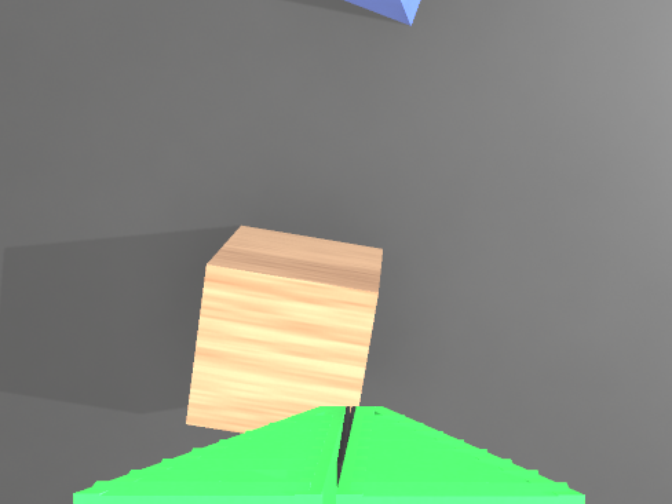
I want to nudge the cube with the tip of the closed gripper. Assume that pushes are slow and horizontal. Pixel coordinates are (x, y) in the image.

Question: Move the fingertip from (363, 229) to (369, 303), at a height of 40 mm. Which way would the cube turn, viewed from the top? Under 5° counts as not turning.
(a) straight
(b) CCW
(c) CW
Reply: c
